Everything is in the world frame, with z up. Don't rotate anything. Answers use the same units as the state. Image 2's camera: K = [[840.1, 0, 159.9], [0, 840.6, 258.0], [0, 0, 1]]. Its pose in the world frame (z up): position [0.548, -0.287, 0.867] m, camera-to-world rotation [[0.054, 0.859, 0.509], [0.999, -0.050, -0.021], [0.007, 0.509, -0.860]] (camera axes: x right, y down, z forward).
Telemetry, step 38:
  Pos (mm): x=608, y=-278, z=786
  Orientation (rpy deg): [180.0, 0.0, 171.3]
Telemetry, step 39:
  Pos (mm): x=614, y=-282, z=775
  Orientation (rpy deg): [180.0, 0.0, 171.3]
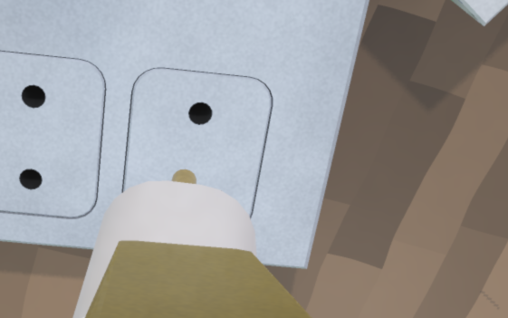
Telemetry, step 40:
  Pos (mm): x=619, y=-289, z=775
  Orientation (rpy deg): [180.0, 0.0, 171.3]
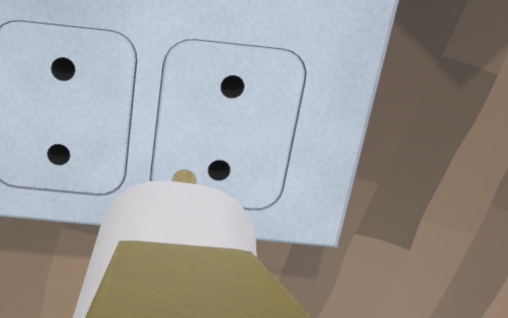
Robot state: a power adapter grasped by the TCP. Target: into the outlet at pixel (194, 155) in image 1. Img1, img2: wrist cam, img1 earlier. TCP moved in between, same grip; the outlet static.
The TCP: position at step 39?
x=614, y=-282, z=775
